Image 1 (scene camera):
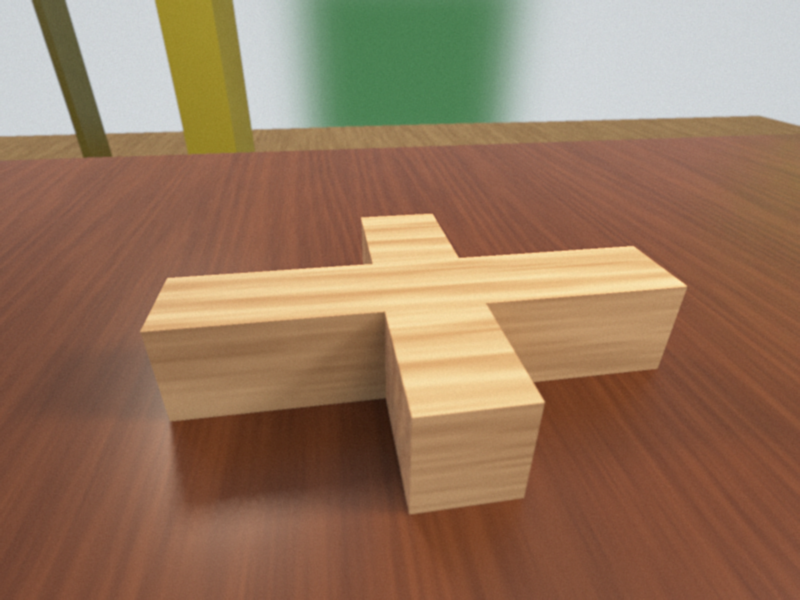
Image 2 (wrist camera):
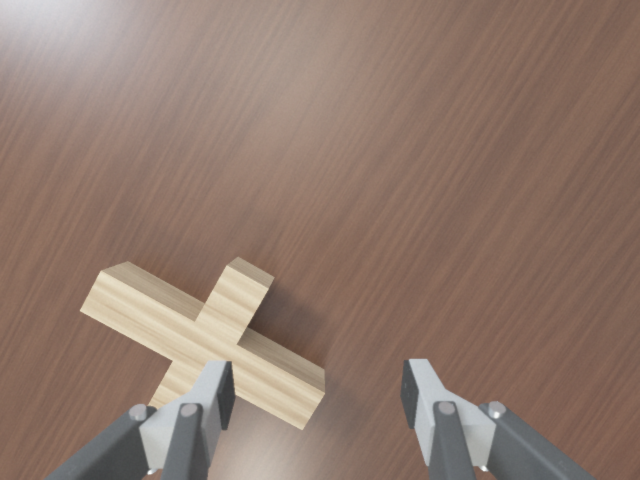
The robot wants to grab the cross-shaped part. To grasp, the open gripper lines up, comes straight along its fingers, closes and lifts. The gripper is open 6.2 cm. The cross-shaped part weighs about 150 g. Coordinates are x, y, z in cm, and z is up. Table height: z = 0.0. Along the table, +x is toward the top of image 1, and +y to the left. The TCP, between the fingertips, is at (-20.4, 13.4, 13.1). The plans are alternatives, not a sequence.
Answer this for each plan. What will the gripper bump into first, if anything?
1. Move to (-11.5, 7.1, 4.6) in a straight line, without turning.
Nothing
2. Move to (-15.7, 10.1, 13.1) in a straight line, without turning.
Nothing
